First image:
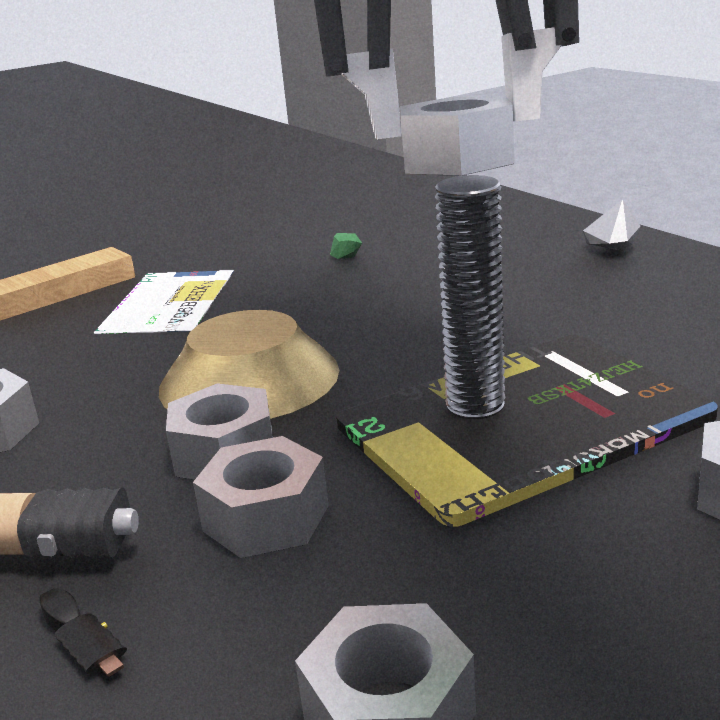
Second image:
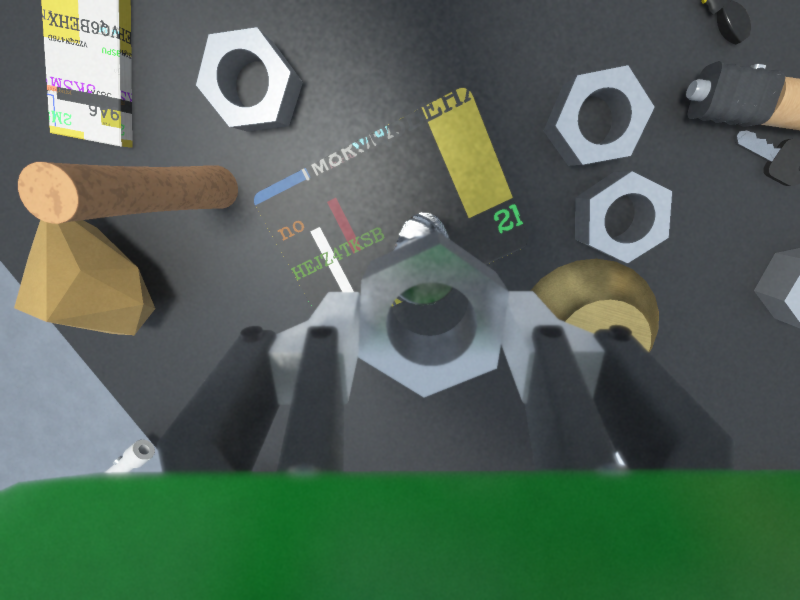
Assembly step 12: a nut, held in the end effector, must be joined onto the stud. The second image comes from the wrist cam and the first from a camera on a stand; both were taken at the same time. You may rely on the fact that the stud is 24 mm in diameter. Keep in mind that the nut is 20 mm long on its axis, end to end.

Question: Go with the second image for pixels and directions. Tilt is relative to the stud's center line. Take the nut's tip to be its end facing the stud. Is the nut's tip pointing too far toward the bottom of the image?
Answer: No

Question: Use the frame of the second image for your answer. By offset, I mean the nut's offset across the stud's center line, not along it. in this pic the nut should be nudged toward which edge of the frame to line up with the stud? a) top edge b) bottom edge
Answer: a

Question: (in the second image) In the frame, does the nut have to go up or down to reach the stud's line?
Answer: It has to go up in the frame.

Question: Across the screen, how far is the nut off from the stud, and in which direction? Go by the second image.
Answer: 2 mm to the right

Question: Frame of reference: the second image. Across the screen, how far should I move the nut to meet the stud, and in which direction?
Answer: 2 mm to the left
